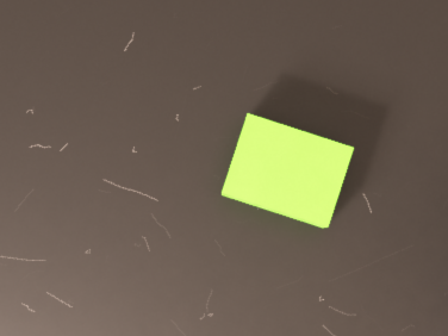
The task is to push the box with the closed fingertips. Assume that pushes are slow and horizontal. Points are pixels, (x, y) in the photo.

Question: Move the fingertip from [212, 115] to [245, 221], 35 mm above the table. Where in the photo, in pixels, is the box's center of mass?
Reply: [286, 172]

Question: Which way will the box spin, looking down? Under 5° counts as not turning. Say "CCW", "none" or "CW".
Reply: CCW
